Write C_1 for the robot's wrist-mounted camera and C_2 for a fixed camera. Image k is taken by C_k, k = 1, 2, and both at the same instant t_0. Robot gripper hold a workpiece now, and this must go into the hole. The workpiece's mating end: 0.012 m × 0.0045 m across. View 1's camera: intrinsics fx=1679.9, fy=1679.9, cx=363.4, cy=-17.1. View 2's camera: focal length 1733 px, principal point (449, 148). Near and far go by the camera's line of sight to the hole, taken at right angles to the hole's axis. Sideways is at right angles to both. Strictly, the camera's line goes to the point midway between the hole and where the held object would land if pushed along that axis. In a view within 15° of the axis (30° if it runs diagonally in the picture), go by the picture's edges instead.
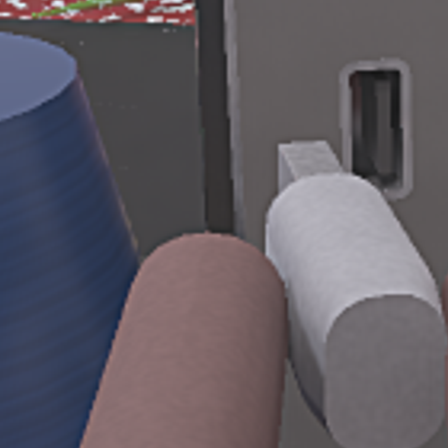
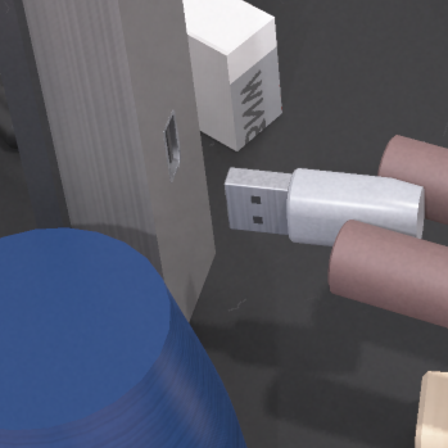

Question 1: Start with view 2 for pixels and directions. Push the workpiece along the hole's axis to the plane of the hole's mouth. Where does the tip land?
(159, 187)

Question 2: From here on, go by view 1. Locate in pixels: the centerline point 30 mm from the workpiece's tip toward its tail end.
(370, 342)

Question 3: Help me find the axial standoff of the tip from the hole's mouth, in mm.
13.5 mm

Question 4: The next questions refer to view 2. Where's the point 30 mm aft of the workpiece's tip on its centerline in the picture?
(389, 215)

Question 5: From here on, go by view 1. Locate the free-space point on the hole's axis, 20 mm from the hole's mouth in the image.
(412, 201)

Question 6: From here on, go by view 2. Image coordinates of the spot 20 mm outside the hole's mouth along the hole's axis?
(275, 161)

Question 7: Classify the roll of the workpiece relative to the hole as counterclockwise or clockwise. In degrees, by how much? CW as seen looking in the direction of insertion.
clockwise, 2°

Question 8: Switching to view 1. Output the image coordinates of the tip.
(303, 205)

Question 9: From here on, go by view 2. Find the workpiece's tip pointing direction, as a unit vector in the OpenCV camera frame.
[-0.99, -0.10, 0.10]

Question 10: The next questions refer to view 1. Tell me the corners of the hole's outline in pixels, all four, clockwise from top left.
(348, 71), (400, 67), (403, 189), (353, 193)

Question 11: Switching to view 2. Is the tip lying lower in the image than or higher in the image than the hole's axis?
lower

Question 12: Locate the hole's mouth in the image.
(172, 146)

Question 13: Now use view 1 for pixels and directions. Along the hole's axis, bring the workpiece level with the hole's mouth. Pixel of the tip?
(287, 157)

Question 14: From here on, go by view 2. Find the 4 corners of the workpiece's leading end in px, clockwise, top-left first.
(229, 166), (234, 212), (229, 229), (223, 183)

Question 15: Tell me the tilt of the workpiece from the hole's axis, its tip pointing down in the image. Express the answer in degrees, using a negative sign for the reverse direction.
2

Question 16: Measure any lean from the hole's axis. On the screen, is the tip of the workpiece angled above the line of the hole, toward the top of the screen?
No

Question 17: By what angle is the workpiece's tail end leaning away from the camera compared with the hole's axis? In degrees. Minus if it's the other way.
1

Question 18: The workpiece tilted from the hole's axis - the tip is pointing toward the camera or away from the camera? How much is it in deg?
toward, 1°

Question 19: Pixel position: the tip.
(229, 198)

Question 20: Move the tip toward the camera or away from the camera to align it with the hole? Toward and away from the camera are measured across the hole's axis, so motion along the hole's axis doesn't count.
away

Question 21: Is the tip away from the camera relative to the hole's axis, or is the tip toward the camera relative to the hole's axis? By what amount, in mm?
toward, 4.5 mm

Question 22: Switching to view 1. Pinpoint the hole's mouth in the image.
(376, 131)
